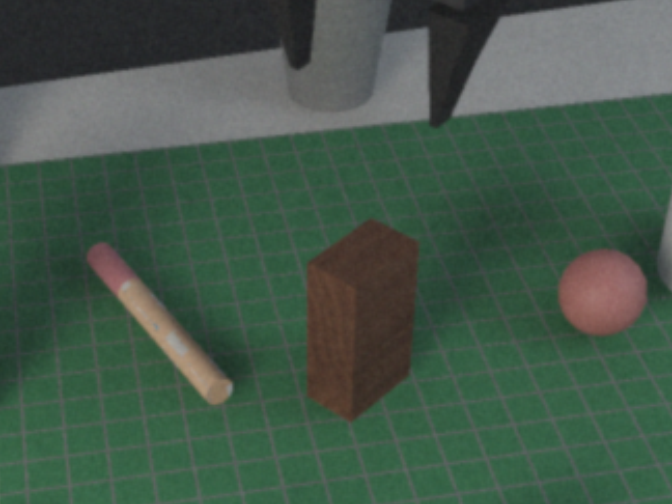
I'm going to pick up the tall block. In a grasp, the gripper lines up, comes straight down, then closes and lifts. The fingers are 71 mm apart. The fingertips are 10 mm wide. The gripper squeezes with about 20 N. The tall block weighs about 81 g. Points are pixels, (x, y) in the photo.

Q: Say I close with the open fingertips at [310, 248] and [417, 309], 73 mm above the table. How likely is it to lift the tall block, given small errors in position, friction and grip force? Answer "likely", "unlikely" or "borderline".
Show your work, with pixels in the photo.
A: Way in: clear.
The fingers overlap it by 16 mm from their tips.
Width at the pads: 30 mm
Once gripped, the pads press on it head-on.
Weight: about 81 g
Center of mass: [361, 321], 1 mm horizontally from the middle of where it's gripped
The pads can hold that.
Answer: likely
